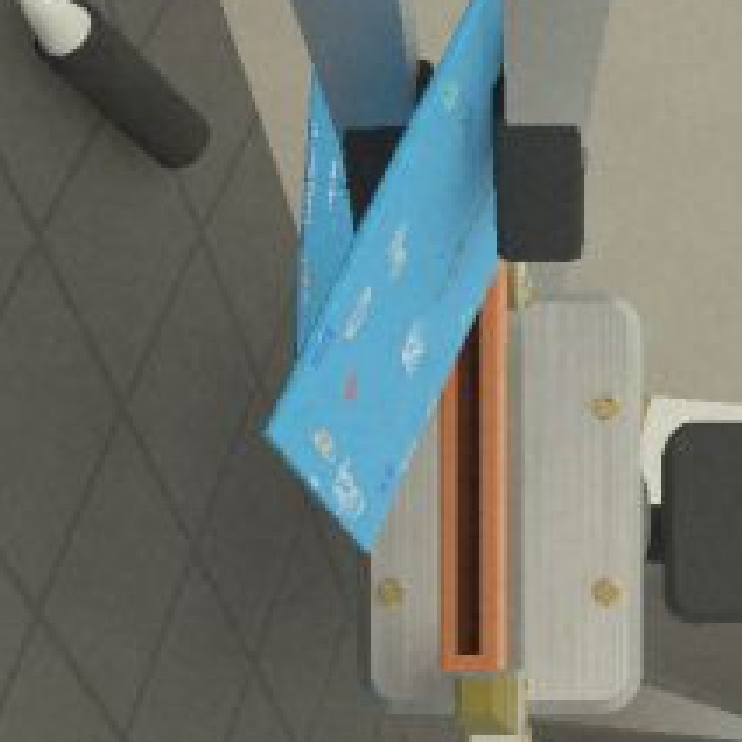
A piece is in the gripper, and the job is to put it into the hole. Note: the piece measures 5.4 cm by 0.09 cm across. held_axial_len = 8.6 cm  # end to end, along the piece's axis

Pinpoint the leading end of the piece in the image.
[459, 342]
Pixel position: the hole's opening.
[468, 431]
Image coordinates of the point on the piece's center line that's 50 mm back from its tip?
[448, 225]
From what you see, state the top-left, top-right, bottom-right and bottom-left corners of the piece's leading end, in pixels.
[544, 151], [551, 154], [373, 543], [366, 540]
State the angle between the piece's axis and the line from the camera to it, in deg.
12 degrees
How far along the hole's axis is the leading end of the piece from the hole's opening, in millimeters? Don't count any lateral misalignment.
Unclear when looking along the axis: roughly 3 to 26 mm. A look from the side would help.
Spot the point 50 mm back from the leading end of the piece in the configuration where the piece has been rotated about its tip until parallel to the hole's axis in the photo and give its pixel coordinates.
[429, 244]
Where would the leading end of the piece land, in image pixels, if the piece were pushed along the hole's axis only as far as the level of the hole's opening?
[466, 364]
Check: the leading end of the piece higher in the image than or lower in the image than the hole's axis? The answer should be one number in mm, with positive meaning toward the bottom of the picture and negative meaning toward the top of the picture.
-8.5
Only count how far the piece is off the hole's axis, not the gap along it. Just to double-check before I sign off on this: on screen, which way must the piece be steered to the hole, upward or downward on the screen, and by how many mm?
Downward, 8.5 mm
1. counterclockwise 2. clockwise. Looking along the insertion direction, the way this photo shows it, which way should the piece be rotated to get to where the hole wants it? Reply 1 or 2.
1
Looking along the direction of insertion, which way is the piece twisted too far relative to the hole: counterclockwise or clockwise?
clockwise
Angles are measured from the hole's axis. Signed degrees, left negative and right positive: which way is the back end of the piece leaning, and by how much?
+2°
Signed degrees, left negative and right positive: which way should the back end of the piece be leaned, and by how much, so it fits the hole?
-2°
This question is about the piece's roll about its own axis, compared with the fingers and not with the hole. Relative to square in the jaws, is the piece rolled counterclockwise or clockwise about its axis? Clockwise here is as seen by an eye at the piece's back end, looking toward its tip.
Clockwise
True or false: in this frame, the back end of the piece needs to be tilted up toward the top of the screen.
False
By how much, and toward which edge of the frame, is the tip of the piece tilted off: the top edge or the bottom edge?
2° toward the bottom edge
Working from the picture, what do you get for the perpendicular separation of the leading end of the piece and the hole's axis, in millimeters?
8.5 mm
